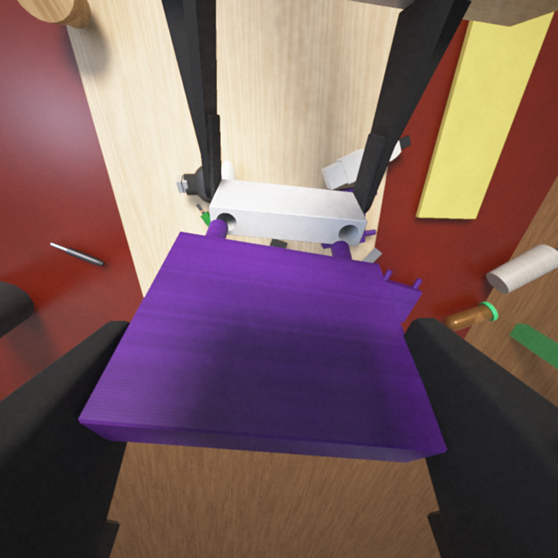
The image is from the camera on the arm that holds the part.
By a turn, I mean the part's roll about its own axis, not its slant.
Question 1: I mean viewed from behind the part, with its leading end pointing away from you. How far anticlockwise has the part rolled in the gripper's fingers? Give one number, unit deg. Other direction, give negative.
-10

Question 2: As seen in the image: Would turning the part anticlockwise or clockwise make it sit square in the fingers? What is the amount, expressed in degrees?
anticlockwise, 10°

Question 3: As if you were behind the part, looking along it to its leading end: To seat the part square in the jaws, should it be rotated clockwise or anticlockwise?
anticlockwise
